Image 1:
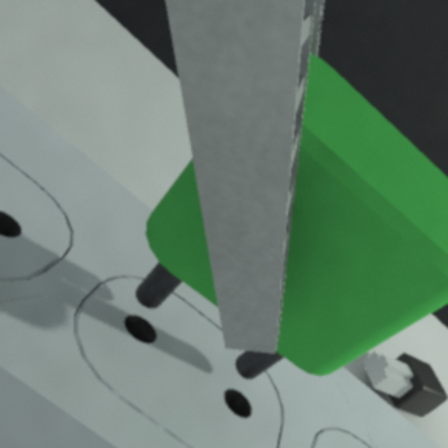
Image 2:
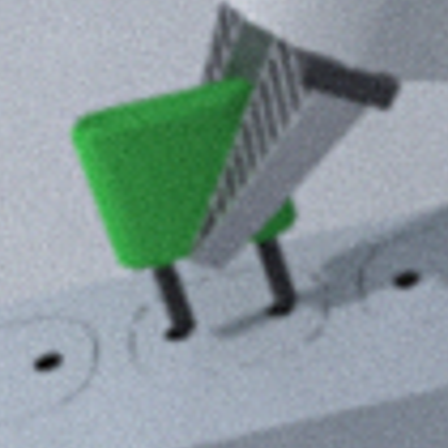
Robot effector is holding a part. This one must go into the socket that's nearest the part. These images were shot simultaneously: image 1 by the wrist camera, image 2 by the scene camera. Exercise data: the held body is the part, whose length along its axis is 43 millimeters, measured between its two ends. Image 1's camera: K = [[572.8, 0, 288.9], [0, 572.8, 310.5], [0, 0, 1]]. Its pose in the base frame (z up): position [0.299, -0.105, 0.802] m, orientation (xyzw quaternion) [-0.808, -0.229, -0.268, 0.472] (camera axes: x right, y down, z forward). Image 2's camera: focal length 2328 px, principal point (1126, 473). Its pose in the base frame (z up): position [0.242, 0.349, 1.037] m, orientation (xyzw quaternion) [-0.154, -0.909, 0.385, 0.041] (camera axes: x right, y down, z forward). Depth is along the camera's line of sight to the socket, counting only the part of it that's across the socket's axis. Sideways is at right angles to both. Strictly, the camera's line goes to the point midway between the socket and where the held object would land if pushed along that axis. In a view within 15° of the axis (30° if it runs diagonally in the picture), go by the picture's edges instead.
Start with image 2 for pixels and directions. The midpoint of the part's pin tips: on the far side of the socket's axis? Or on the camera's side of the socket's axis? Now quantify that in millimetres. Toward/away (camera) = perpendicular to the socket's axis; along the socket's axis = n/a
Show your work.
Image 2: bottom at (237, 317), socket at (230, 320)
Image 1: bottom at (197, 334), socket at (190, 366)
Let g be the gap along the axis, d the offset away from image 2's camera, and s the offset to the right in image 2
s ≈ 1.5 mm
In image 2 it looks 0.2 mm out along the axis: 0.8 g + 0.59 d = 0.2
In image 1 it looks 4.4 mm out along the axis: 0.82 g - 0.54 d - 0.2 s = 4.4
Solving: g = 3.1 mm, d = -3.9 mm
So: camera's side, 3.9 mm
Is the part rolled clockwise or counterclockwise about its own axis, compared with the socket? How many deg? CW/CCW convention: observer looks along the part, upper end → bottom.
counterclockwise, 3°
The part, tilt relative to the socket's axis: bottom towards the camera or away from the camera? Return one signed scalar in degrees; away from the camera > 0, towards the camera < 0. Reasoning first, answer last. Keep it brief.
Bottom at (237, 317)
30 mm back along its center line: (184, 169)
If it were straight, that would be at (186, 192)
The difference has a component of 28.8 px away from the camera
At about 3.08 px/mm, that's 28.8 / 3.08 = 9.4 mm
Its upper end leans asin(9.4 / 30) = 18° that way, so its bottom points towards the camera
So: -18
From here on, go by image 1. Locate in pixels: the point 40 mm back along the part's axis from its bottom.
(372, 177)
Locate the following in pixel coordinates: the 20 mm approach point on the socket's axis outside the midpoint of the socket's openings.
(273, 281)
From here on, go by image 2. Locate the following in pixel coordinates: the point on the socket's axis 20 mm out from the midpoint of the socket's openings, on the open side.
(196, 239)
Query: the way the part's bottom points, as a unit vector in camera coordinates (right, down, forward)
[0.15, 0.88, 0.45]
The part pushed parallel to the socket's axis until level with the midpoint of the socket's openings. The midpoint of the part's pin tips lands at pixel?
(242, 329)
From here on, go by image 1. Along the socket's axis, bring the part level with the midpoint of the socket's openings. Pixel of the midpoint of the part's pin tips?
(186, 346)
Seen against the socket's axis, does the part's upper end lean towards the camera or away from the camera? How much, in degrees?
towards, 18°
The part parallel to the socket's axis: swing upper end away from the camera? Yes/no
yes
